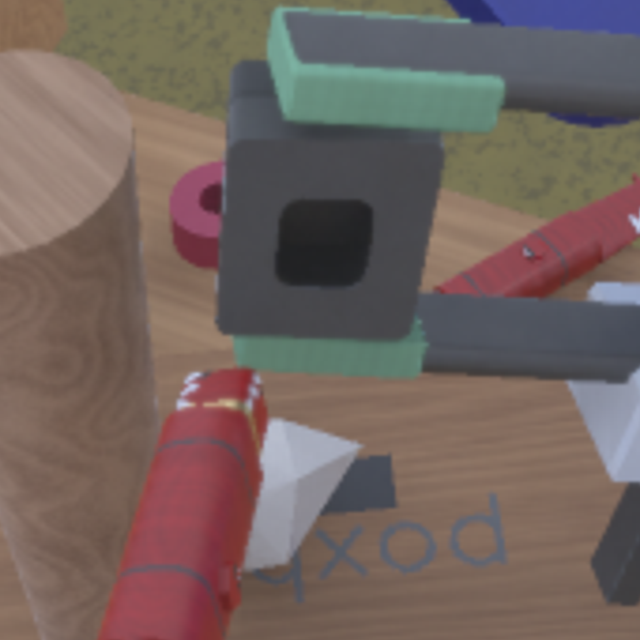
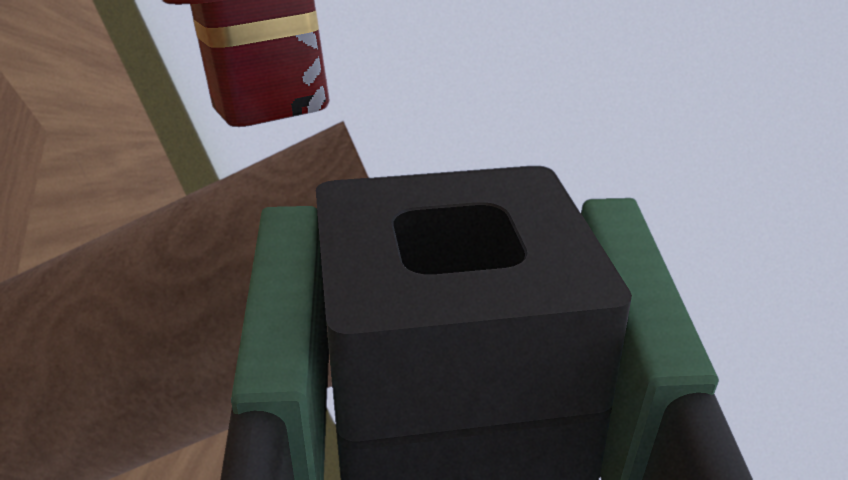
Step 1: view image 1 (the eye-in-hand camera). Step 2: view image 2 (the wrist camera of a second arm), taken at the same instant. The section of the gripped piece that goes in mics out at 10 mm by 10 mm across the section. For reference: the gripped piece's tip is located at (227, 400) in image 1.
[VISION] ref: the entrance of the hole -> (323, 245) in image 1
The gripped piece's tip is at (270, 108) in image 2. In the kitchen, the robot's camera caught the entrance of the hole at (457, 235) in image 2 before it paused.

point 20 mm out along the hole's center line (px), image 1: (328, 331)
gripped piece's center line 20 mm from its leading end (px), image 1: (200, 501)
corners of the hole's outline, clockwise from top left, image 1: (282, 199), (376, 201), (362, 289), (273, 286)
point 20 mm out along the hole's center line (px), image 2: (462, 26)
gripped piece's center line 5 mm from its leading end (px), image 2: (261, 56)
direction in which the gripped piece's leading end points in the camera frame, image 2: [0.10, 0.90, 0.42]
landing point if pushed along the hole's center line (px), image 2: (280, 194)
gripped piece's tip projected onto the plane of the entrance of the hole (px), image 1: (228, 359)

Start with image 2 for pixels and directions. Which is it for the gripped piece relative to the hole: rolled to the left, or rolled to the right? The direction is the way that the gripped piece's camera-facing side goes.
right

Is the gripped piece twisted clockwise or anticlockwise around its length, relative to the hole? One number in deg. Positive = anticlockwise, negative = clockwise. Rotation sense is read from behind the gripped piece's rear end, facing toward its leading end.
16

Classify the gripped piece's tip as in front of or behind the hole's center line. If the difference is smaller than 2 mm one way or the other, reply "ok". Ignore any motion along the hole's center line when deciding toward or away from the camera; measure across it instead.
behind

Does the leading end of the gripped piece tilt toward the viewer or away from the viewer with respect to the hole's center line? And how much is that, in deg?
8 degrees toward

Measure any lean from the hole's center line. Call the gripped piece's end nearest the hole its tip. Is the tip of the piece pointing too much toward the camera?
Yes
